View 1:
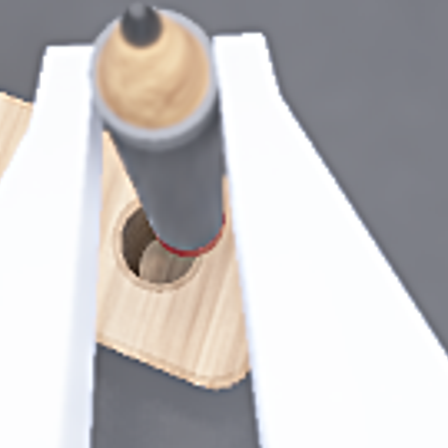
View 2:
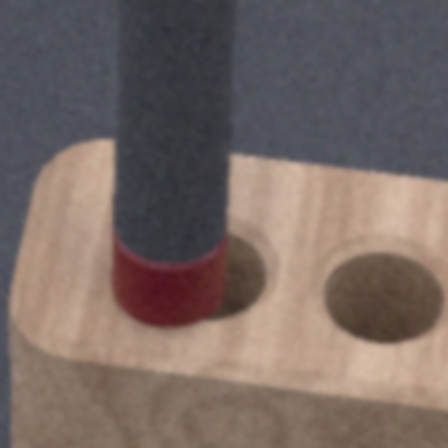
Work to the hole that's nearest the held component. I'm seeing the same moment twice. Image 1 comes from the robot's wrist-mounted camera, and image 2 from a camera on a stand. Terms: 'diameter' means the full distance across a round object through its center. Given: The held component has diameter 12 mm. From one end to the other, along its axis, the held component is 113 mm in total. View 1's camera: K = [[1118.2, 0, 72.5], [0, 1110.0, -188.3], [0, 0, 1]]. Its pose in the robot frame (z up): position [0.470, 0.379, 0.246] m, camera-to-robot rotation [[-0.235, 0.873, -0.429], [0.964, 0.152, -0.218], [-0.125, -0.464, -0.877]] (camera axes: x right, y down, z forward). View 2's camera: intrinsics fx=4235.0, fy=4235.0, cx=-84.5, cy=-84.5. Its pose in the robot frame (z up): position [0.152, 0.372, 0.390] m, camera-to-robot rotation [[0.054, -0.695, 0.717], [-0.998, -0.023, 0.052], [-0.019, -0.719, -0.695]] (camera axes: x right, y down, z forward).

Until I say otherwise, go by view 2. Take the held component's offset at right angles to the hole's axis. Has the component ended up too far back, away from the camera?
No
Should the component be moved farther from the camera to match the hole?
Yes
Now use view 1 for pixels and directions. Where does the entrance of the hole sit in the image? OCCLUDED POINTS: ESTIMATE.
(158, 241)
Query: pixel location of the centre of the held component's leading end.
(188, 219)
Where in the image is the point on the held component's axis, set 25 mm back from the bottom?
(182, 195)
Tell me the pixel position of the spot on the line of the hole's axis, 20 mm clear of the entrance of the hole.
(150, 224)
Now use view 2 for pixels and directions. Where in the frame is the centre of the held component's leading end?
(167, 291)
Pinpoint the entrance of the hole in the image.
(207, 266)
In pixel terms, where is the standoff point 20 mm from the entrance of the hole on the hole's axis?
(212, 137)
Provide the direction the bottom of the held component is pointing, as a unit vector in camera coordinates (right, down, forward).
[0.02, 0.72, 0.69]
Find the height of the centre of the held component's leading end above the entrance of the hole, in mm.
0.7
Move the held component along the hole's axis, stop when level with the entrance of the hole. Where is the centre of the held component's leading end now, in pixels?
(167, 296)
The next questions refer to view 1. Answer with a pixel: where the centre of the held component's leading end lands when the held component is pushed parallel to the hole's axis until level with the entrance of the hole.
(188, 220)
